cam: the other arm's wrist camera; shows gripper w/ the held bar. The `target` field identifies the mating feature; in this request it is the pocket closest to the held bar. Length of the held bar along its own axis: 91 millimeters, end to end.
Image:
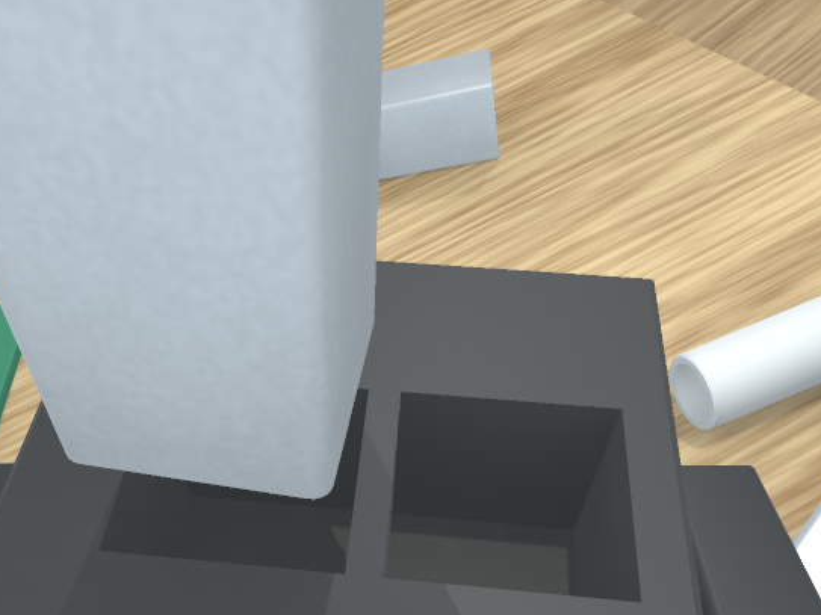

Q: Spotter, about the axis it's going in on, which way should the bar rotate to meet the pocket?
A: Counterclockwise
